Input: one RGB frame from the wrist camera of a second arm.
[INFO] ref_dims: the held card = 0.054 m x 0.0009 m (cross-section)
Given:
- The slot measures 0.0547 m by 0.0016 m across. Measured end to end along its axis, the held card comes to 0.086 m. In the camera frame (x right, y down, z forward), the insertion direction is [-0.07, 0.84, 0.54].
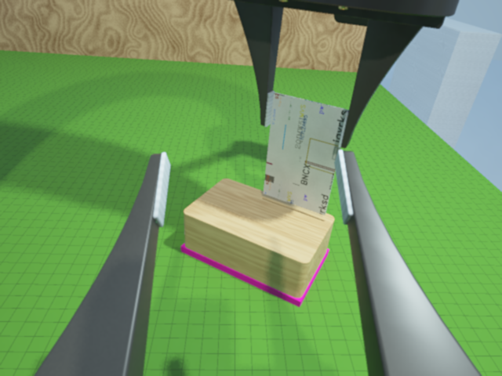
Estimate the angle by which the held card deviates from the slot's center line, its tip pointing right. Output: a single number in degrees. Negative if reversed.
0
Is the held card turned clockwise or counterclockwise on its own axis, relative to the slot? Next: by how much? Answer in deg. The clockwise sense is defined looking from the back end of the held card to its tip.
0°
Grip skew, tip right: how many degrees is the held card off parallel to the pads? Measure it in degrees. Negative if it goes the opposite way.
0
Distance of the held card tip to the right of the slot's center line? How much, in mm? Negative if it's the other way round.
+0.3
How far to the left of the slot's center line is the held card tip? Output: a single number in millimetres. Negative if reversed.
-0.3
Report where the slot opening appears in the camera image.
[292, 208]
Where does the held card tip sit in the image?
[293, 204]
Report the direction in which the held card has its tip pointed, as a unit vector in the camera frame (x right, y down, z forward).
[-0.07, 0.84, 0.54]
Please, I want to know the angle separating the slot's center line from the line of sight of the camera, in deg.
55°
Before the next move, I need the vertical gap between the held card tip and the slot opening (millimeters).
4.7 mm
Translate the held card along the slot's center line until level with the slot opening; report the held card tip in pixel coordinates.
[292, 208]
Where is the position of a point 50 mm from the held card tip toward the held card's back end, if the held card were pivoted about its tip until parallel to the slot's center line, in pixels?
[302, 148]
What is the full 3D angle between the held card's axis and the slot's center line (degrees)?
0°
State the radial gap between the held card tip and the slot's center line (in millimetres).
0.3 mm
